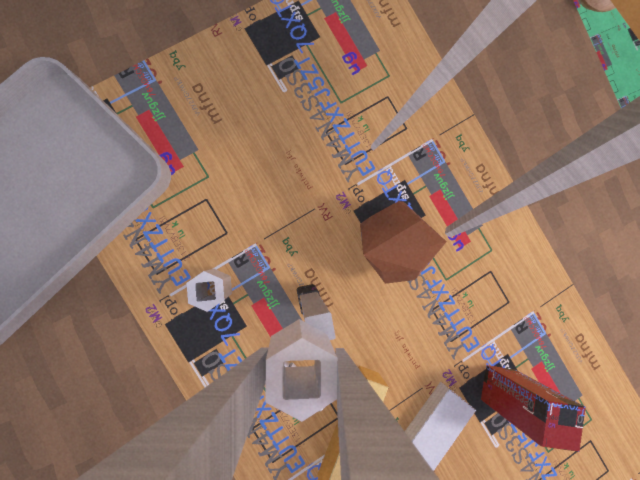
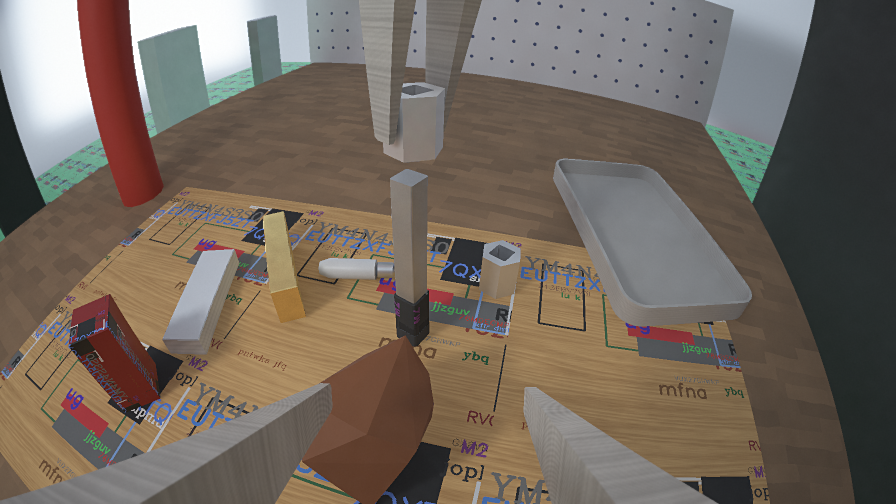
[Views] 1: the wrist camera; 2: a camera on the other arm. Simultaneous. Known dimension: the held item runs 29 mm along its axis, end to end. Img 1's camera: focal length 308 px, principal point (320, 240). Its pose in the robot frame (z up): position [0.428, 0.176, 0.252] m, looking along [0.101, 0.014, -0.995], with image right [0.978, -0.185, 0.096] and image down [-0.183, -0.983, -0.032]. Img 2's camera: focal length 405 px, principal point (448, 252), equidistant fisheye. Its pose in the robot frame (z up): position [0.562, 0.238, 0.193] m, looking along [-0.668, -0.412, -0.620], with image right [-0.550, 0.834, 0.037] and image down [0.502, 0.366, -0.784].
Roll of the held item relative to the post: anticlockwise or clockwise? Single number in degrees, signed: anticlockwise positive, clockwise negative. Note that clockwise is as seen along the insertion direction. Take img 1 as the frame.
-11
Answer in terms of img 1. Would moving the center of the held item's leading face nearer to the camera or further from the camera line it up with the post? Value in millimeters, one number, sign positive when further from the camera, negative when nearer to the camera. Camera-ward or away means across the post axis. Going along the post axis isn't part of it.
-5.5
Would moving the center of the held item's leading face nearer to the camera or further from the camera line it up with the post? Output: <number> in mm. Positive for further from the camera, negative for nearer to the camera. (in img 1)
-5.5
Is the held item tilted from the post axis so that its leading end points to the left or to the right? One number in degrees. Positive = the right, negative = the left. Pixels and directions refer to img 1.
0
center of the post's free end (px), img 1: (320, 328)
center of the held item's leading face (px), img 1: (299, 351)
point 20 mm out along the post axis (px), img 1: (324, 341)
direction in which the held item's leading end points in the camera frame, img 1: [-0.10, 0.03, 0.99]
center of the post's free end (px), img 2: (408, 177)
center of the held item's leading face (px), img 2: (413, 150)
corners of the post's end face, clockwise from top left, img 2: (389, 178), (406, 168), (428, 175), (411, 186)
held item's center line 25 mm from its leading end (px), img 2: (413, 99)
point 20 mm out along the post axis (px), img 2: (408, 136)
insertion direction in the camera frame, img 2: [-0.04, 0.78, 0.62]
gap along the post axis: 7.6 mm
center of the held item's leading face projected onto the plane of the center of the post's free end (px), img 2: (413, 165)
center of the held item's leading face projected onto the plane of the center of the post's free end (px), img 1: (298, 346)
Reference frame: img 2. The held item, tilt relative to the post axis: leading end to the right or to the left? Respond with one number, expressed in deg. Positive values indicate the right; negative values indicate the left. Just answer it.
0
